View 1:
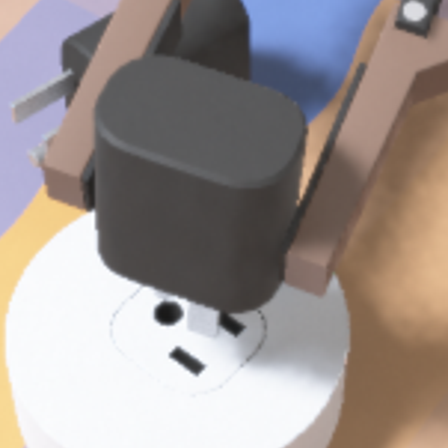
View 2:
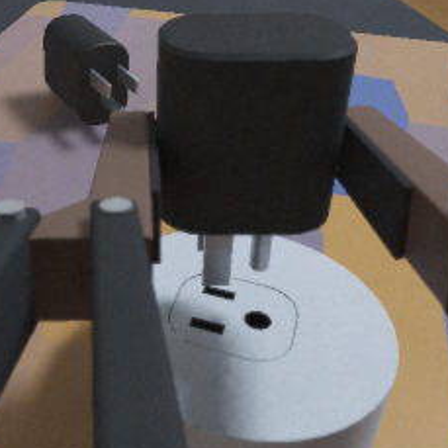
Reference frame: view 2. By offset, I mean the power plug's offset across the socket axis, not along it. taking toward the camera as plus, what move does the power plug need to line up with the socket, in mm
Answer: +1.4 mm
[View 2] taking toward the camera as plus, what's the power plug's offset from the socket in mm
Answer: -1.4 mm
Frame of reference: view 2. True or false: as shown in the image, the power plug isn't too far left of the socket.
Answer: False
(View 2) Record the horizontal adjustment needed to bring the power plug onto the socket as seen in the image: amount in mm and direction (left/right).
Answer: 1.6 mm right
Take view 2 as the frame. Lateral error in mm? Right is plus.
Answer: -1.6 mm
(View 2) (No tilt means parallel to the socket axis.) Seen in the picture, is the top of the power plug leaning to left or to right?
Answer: left
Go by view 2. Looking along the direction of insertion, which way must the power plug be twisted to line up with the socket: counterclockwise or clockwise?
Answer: clockwise
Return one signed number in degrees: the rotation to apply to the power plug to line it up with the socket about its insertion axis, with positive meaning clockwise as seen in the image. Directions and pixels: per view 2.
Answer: 19
